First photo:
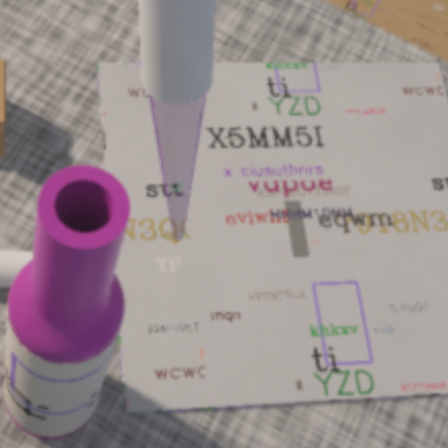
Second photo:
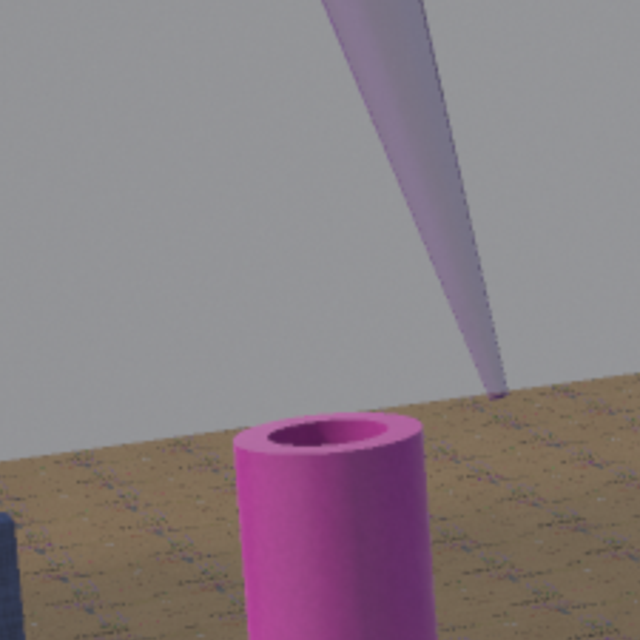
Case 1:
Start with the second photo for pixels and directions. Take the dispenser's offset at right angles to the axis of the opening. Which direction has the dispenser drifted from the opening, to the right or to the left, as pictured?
It has drifted to the right.
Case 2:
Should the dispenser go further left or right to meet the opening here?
left
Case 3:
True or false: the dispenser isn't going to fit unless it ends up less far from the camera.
True
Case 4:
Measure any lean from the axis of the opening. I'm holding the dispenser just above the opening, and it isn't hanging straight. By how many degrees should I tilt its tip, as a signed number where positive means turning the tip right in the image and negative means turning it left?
-14°
